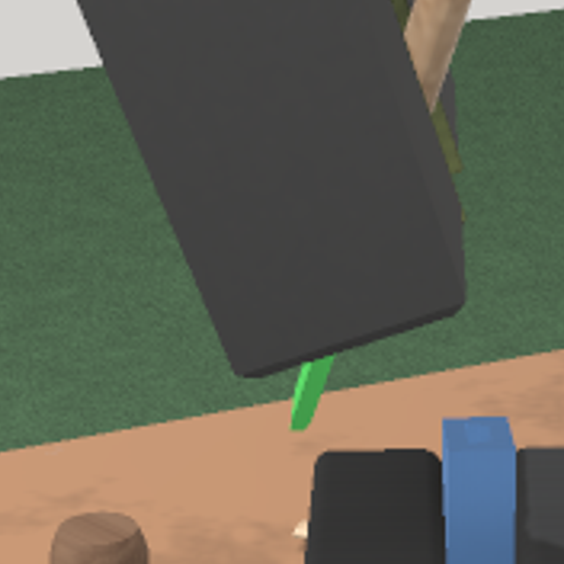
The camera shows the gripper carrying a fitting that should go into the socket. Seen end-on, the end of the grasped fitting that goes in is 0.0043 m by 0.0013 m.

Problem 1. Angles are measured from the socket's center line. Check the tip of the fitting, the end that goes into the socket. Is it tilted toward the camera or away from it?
Away from it

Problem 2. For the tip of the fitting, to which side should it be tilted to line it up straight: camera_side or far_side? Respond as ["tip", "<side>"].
["tip", "camera_side"]

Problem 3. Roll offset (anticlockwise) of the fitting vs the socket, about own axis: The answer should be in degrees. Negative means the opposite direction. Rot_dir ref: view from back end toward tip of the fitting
0

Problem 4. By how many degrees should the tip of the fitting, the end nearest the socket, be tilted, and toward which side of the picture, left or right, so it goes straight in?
19° to the right
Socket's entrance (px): [478, 433]
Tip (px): [298, 422]
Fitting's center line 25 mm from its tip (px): [425, 52]
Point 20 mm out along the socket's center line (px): [481, 112]
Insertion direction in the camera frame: [0.04, 0.92, 0.39]
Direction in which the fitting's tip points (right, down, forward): [-0.27, 0.78, 0.56]
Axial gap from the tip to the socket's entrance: 1.0 mm
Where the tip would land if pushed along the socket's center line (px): [298, 436]
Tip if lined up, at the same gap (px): [478, 418]
